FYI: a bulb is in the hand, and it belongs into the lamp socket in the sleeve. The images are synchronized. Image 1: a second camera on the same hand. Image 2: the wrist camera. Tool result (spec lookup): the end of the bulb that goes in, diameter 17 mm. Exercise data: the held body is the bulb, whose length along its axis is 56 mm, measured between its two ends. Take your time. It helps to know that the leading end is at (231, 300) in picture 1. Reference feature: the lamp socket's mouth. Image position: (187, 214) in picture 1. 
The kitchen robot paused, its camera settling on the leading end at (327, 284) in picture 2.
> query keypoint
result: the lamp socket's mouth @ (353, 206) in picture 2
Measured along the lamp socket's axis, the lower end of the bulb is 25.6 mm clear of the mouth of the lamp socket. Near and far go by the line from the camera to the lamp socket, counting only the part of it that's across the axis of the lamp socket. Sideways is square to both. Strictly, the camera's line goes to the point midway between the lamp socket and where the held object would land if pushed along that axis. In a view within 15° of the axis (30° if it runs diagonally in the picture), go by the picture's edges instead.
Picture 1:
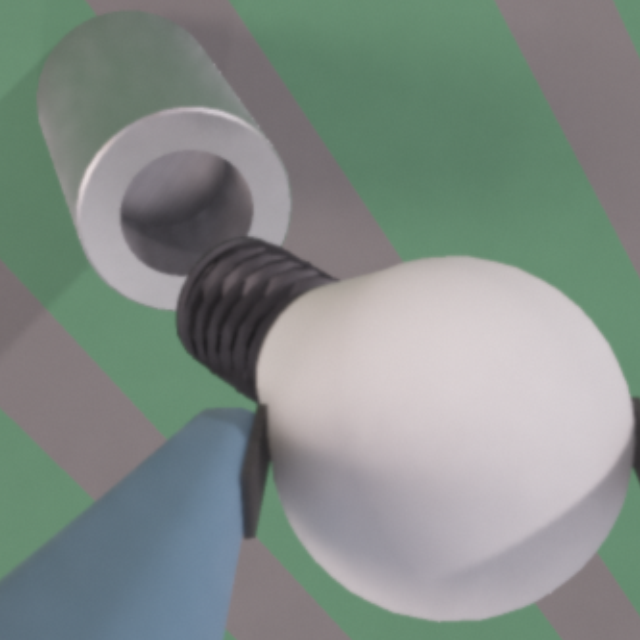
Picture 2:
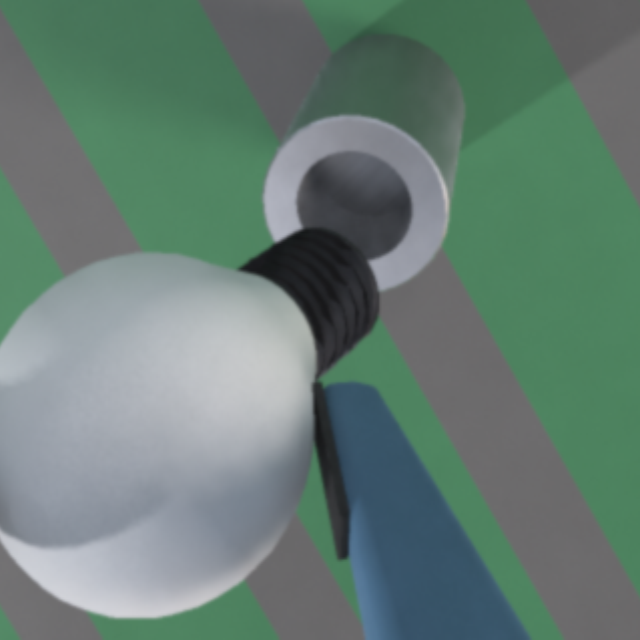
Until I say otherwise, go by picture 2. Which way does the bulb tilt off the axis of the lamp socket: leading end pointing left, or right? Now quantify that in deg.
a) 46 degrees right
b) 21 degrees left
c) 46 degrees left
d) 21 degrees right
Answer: d
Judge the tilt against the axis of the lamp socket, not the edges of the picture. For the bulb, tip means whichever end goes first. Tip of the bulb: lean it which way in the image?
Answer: Left
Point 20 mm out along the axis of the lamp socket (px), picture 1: (221, 279)
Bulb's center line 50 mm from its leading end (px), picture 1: (533, 491)
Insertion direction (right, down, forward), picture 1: [-0.31, -0.53, 0.79]
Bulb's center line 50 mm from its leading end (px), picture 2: (73, 483)
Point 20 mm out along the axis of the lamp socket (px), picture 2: (333, 266)
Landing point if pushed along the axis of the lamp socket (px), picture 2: (353, 206)
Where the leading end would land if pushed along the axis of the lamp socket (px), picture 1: (187, 215)
